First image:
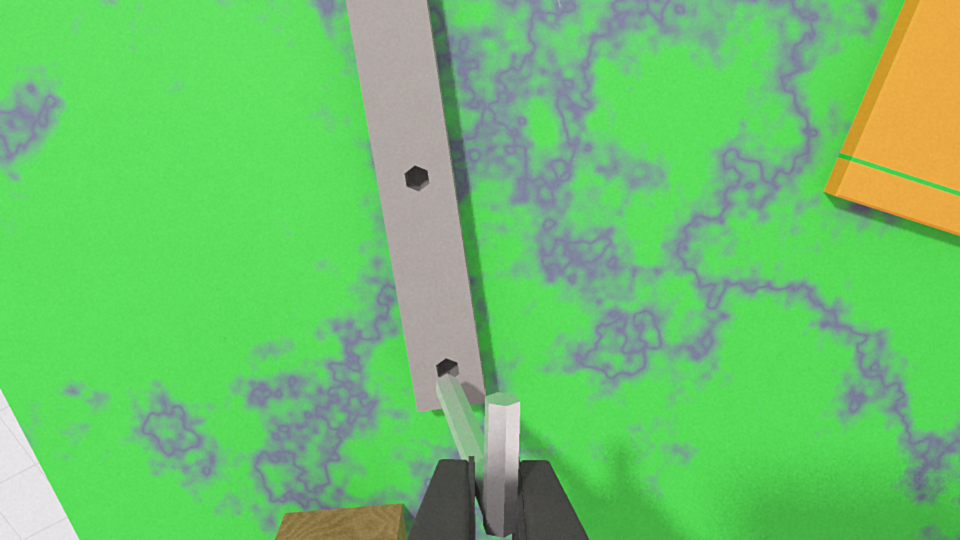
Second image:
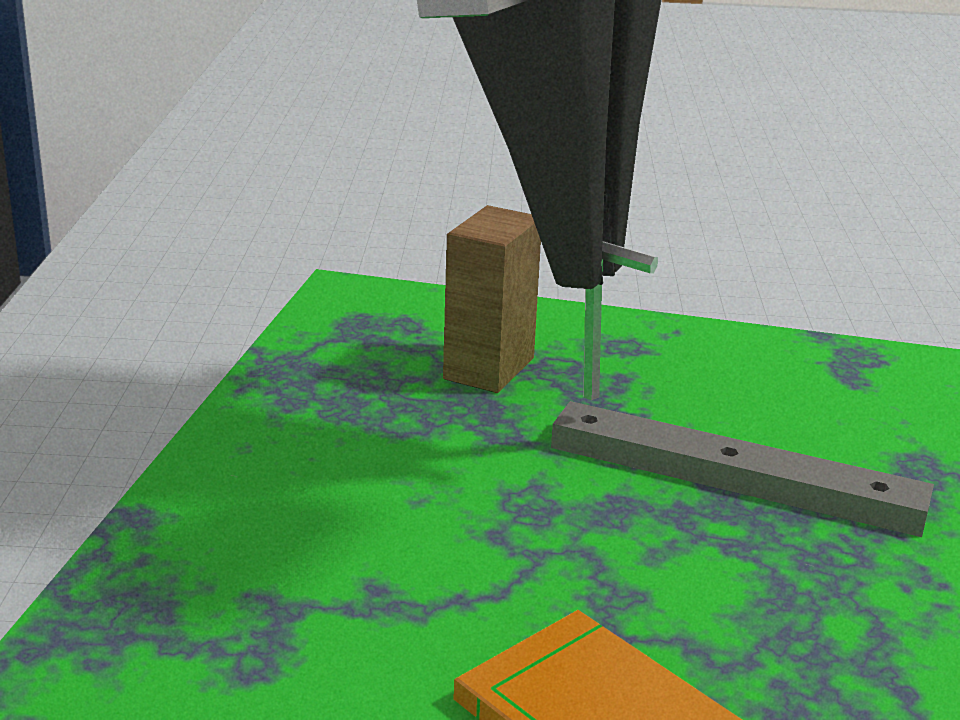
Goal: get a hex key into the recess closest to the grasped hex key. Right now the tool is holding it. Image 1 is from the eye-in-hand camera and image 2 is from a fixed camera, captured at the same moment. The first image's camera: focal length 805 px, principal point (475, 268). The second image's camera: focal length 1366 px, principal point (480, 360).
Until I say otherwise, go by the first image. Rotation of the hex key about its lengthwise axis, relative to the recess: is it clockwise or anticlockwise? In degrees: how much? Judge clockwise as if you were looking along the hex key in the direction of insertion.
Clockwise, 9°
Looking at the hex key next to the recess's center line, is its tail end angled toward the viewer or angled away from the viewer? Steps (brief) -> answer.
Tip at (446, 384)
50 mm back along its center line: (491, 491)
If it were straight, that would be at (439, 501)
The difference has a component of 10.6 px toward the viewer
At about 5.17 px/mm, that's 10.6 / 5.17 = 2.1 mm
Its tail end leans asin(2.1 / 50) = 2° that way, so its tip points away from the viewer
Answer: Toward
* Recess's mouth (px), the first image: (447, 369)
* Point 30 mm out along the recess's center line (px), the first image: (444, 425)
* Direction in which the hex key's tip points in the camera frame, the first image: [-0.19, -0.23, 0.95]
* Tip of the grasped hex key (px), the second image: (591, 395)
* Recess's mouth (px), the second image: (589, 419)
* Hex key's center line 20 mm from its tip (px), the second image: (592, 346)
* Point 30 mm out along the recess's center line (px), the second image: (596, 337)
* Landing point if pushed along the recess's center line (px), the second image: (589, 419)
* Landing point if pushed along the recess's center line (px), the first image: (447, 369)
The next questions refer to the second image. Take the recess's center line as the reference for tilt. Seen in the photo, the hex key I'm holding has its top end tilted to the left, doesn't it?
Yes
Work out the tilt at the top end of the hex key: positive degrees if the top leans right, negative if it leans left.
-3°
